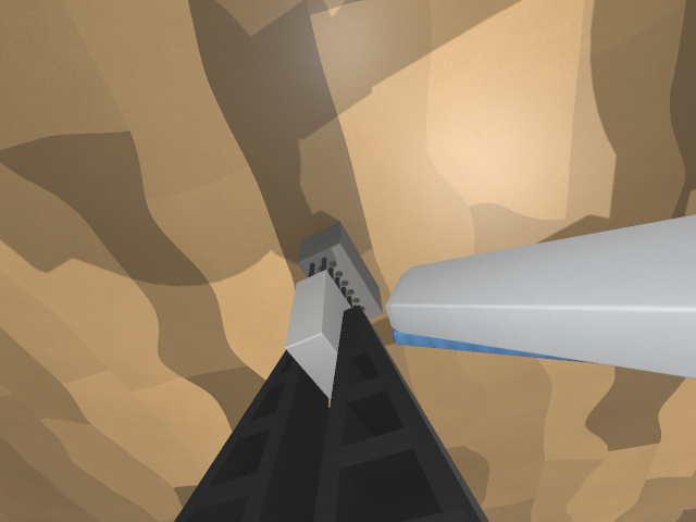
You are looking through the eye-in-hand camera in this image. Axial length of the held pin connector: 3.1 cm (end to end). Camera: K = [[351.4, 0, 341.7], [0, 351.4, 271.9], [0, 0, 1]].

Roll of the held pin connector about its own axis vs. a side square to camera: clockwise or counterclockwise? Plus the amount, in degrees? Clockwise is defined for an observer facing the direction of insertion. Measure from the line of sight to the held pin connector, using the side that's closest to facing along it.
30 deg counterclockwise
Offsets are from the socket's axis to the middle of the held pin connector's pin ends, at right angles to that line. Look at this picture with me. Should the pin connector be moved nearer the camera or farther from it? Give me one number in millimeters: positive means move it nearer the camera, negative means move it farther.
-3.8 mm
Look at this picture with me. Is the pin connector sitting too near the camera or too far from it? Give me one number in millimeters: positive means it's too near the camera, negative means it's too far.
+3.8 mm
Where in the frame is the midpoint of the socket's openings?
(342, 290)
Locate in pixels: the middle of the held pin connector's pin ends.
(334, 286)
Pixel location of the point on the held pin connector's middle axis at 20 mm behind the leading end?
(333, 339)
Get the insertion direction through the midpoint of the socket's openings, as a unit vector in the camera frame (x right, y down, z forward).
[0.00, -0.55, 0.84]
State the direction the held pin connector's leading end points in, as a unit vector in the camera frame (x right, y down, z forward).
[0.00, -0.55, 0.84]
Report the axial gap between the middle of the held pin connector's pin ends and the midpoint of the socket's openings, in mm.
3.6
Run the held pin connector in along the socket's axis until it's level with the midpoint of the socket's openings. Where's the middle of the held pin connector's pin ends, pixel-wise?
(334, 279)
